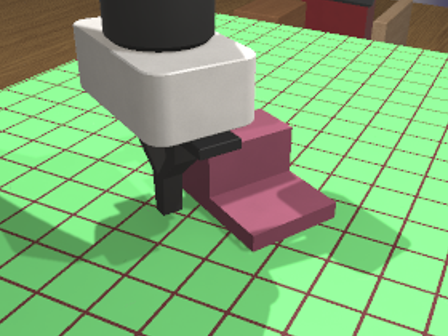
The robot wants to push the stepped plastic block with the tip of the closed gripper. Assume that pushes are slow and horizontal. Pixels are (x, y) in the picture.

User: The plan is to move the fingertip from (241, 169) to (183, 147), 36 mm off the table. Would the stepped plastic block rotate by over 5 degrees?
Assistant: Yes.
